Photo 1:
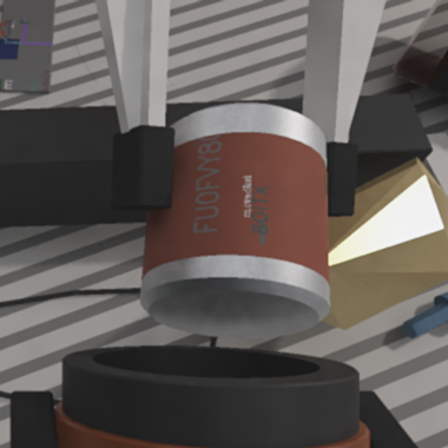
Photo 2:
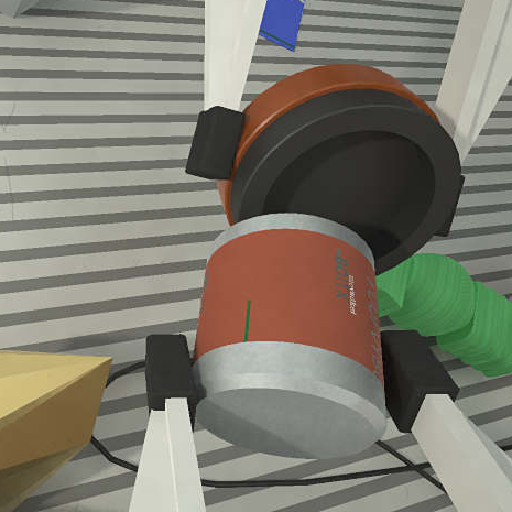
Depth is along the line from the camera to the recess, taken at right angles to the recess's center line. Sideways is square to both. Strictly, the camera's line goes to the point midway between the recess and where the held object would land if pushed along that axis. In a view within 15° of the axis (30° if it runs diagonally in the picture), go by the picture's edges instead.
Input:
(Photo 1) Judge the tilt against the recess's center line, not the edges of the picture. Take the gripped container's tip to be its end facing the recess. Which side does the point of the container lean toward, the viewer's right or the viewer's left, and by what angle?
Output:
The viewer's left, 2°

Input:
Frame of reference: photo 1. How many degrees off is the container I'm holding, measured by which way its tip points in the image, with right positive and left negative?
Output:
-2°

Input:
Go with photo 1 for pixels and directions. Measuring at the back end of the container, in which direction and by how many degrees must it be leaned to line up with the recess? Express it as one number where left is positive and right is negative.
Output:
+2°

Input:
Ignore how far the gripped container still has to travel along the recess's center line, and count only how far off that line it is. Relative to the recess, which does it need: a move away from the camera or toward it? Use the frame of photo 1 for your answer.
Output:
toward

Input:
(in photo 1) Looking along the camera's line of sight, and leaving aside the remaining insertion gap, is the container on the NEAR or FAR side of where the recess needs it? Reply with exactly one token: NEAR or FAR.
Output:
FAR

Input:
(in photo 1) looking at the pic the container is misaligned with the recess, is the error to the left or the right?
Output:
to the right

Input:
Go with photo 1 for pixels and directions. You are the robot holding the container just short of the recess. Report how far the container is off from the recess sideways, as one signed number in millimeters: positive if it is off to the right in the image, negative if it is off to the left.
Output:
+6.0 mm

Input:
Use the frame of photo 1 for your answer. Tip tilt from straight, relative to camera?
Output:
21° toward the camera.
